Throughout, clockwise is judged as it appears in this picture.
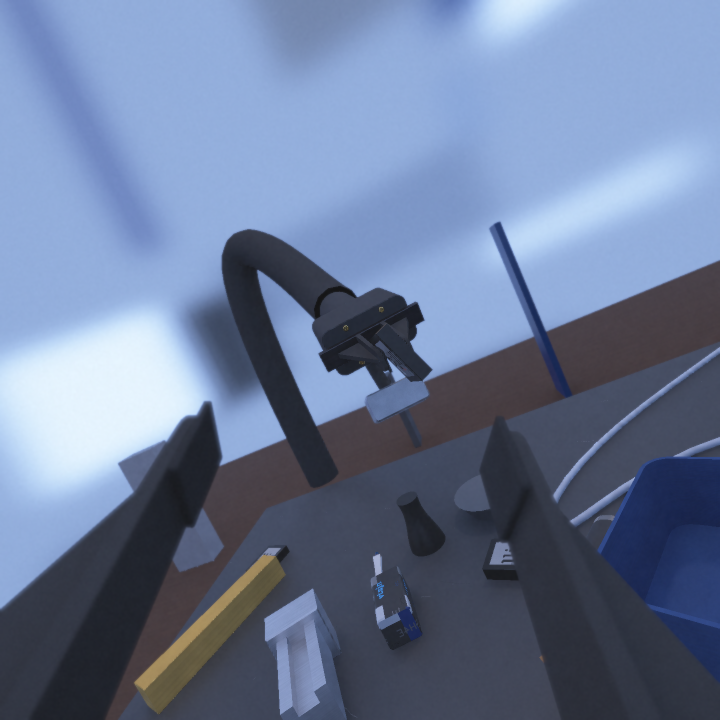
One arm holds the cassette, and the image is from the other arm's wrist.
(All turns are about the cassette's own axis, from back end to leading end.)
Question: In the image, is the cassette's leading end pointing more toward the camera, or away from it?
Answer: toward
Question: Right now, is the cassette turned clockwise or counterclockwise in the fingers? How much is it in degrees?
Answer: counterclockwise, 17°
